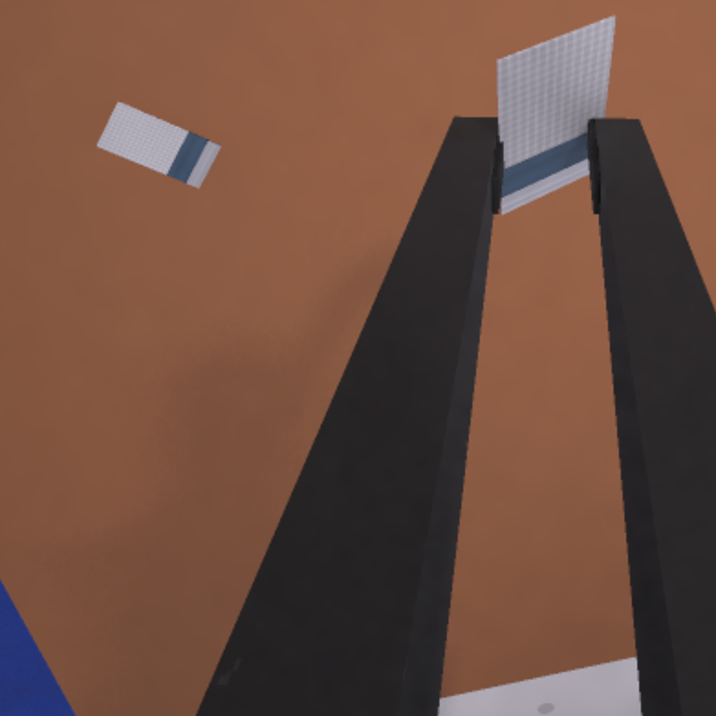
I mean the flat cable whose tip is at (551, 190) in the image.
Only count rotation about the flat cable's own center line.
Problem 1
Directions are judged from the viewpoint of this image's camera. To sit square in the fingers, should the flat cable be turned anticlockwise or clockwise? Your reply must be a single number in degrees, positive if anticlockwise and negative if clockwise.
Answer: -31.3
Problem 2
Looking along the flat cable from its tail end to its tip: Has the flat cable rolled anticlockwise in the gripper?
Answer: yes
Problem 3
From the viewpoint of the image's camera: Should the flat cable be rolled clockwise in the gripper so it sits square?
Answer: yes
